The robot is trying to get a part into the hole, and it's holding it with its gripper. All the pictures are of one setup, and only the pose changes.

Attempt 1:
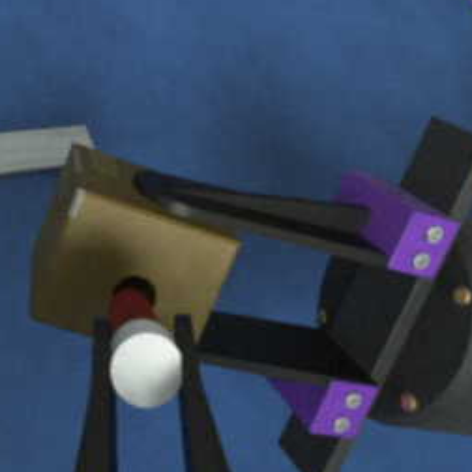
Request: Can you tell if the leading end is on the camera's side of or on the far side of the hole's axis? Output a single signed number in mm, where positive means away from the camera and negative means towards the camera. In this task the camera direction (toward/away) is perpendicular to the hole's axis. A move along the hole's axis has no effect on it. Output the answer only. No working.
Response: 1
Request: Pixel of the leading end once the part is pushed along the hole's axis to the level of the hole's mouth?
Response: [127, 302]
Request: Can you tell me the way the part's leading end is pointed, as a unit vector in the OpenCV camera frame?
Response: [-0.02, 0.06, 1.00]

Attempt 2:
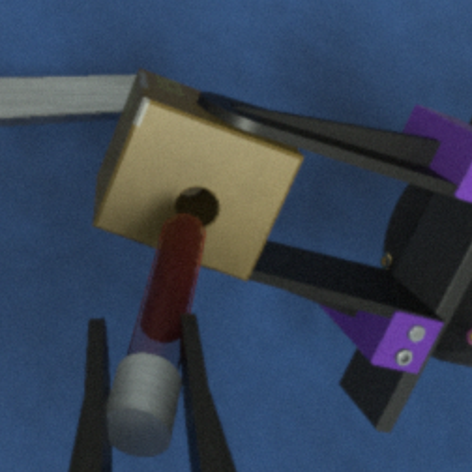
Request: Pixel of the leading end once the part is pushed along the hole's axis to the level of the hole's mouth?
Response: [180, 210]
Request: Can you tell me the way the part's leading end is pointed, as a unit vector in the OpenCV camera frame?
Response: [0.23, -0.49, 0.84]

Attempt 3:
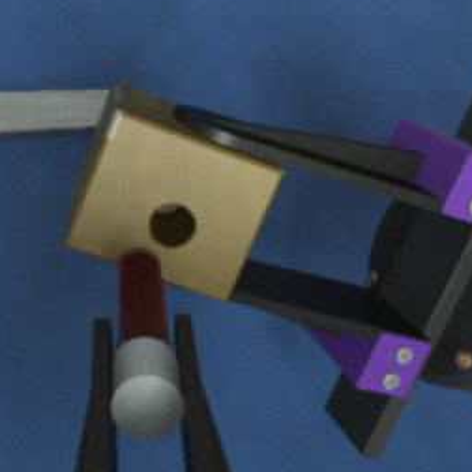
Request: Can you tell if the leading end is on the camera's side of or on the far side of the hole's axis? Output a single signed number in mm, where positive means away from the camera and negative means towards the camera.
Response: 8
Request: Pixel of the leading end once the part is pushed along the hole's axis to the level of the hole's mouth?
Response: [139, 265]
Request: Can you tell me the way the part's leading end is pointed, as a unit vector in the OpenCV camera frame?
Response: [0.02, -0.23, 0.97]

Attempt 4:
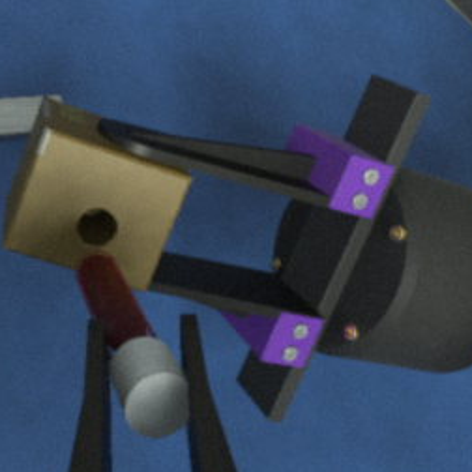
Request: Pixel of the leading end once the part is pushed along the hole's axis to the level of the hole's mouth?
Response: [87, 228]
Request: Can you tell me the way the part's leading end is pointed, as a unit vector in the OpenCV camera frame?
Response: [-0.20, -0.22, 0.96]

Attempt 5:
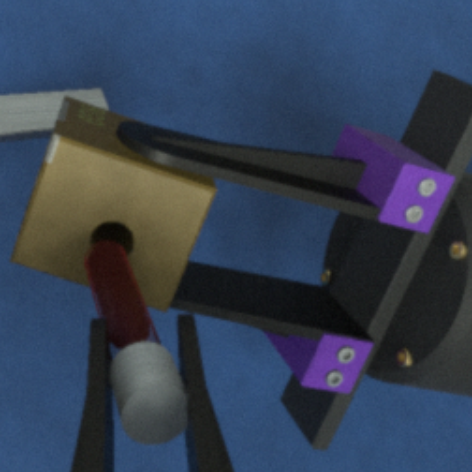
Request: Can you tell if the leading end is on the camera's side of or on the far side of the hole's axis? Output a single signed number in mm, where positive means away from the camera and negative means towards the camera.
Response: 0
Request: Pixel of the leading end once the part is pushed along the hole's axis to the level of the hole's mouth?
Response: [105, 242]
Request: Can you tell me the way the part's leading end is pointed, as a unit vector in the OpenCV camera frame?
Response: [-0.15, -0.29, 0.94]
